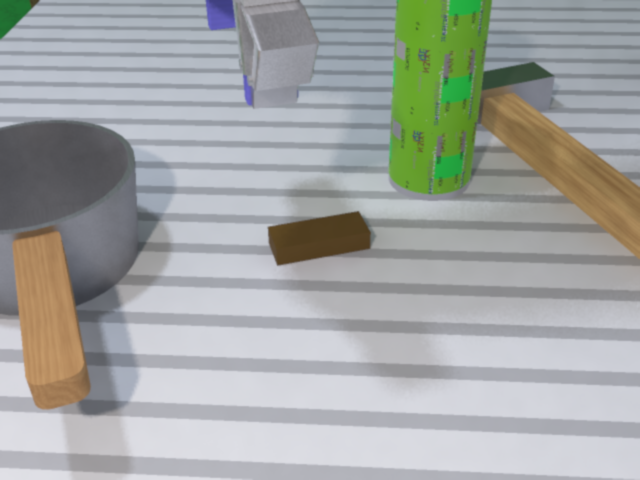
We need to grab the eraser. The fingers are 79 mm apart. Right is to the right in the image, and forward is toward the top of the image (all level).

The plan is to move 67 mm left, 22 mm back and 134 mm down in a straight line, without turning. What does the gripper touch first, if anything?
The pan
